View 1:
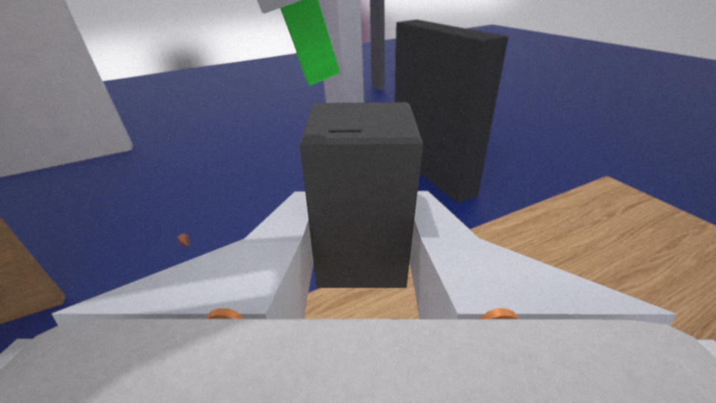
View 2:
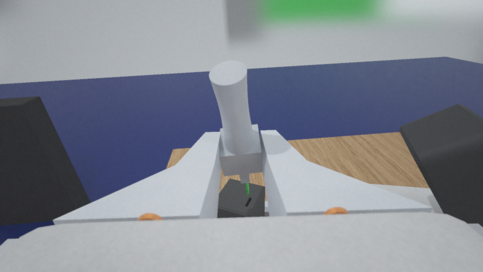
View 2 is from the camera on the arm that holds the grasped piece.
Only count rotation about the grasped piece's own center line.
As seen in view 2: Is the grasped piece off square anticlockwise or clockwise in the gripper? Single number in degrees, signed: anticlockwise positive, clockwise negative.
0.7
